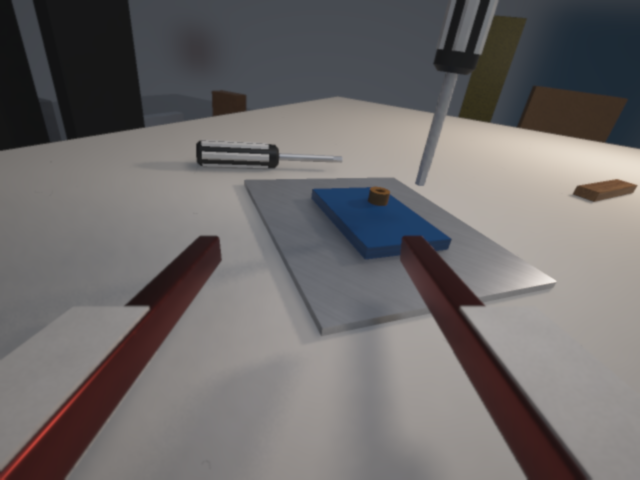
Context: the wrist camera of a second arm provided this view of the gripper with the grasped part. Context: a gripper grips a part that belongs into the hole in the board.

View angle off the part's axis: 73 degrees
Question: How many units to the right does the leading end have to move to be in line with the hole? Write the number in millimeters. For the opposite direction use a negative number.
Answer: -24.6
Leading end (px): (419, 184)
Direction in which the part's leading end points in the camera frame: [-0.13, 0.86, 0.49]
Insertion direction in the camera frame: [-0.12, 0.87, 0.49]
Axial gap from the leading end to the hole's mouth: 14.7 mm
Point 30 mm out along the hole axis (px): (389, 148)
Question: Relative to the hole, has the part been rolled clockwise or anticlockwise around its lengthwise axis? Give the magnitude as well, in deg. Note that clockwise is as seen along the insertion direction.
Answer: Hard to tell from this view: somewhere between 41 degrees clockwise and 2 degrees anticlockwise. A closer look or another angle would help.
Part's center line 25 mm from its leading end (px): (431, 145)
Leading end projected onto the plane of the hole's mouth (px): (413, 205)
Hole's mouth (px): (380, 190)
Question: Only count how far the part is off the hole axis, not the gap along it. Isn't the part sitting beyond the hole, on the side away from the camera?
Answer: No
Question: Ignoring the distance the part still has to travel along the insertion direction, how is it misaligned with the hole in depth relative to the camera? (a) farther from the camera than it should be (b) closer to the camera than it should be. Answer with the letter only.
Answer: b
